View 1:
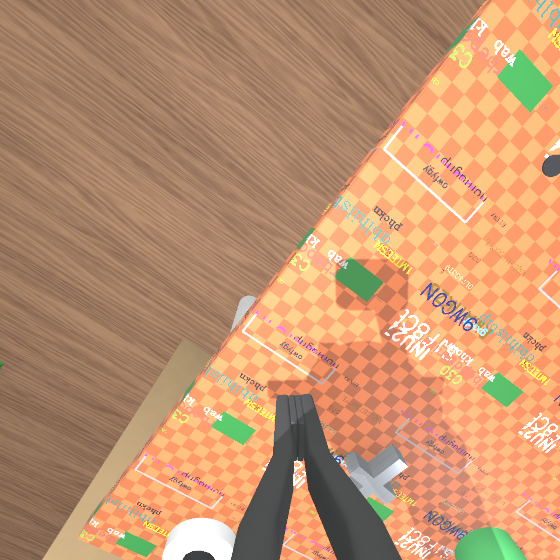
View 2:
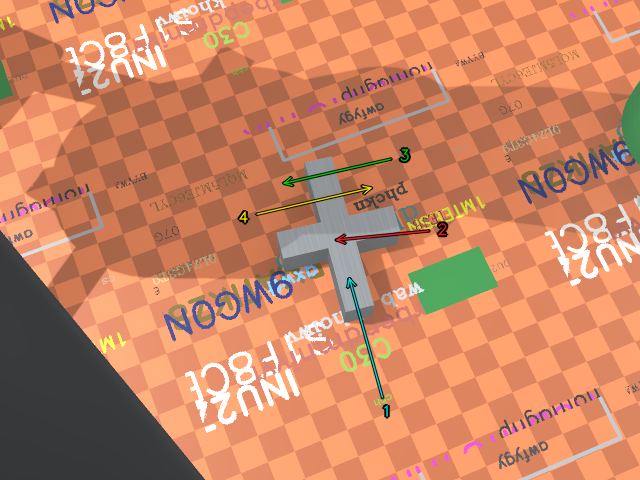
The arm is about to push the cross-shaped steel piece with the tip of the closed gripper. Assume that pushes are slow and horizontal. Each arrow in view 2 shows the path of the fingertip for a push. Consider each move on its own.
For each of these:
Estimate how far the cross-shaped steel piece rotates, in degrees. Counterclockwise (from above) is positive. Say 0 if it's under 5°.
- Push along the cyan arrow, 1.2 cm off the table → 0
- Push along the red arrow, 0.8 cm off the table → 0
